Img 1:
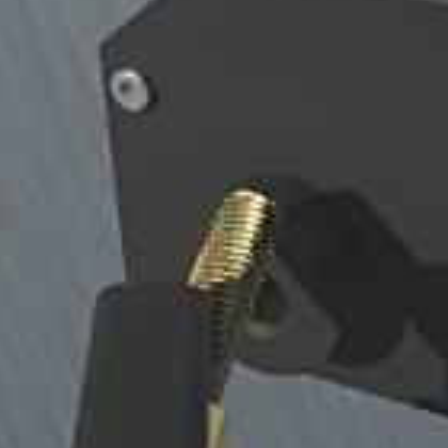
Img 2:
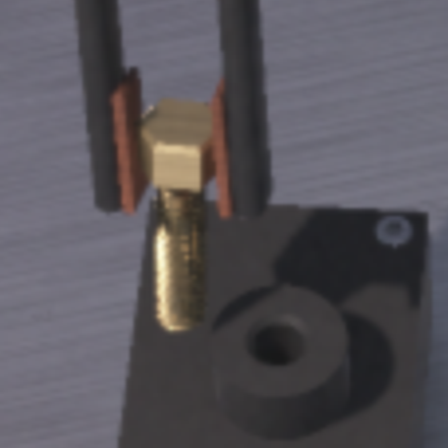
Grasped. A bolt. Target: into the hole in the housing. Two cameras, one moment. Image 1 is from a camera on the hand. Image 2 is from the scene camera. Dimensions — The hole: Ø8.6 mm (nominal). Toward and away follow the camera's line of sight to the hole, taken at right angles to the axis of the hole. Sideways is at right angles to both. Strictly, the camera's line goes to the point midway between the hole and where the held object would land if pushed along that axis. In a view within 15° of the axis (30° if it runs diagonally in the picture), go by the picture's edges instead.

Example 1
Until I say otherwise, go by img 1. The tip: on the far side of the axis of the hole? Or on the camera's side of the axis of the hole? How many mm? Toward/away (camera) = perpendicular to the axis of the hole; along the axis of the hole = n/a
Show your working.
Img 1: tip at x=251, y=215, hole at x=255, y=302
Img 2: tip at x=181, y=315, hole at x=278, y=340
Let g be the gap along the axis, d the offset away from img 1's camera, and s the offset to the right in img 1
s ≈ -6.7 mm
In img 1 it looks -7.9 mm out along the axis: 0.73 g + 0.68 d + 0.02 s = -7.9
In img 2 it looks 5.5 mm out along the axis: 0.59 g - 0.54 d + 0.6 s = 5.5
Solving: g = 2.9 mm, d = -14.5 mm
=> 14.5 mm to the camera's side

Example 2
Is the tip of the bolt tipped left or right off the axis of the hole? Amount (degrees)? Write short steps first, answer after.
Tip at x=251, y=215
10 mm back along its center line: x=229, y=271
If it were straight, that would be at x=213, y=263
The difference has a component of 17.5 px right
At about 8.84 px/mm, that's 17.5 / 8.84 = 2.0 mm
Its back end leans asin(2.0 / 10) = 12° that way, so its tip points left
=> 12 deg left
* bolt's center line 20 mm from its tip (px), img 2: x=181, y=222
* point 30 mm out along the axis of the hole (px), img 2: x=265, y=226
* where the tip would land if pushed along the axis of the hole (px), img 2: x=182, y=325
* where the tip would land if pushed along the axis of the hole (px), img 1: x=261, y=202

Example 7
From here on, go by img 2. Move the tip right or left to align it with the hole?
right

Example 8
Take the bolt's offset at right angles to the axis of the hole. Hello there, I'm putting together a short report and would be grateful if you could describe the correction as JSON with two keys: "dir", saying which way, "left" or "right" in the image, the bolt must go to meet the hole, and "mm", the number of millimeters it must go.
{"dir": "right", "mm": 15.1}
